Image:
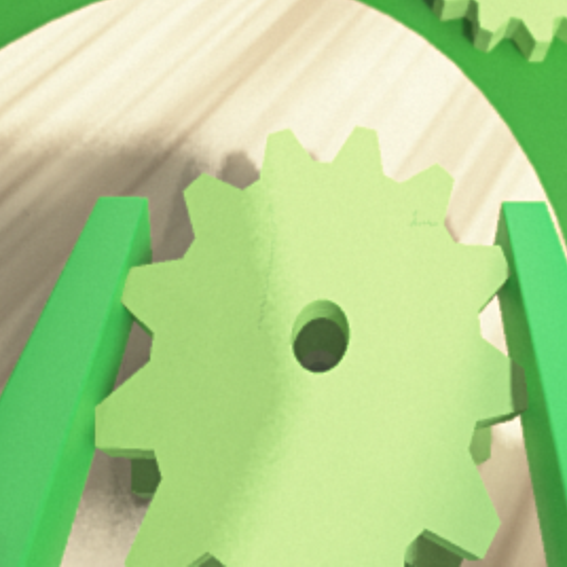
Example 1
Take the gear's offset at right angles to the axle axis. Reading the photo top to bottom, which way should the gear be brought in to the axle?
Toward the bottom
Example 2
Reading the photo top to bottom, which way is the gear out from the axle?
Toward the top
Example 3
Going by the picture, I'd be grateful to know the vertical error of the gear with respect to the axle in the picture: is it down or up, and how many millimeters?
Up, 2 mm
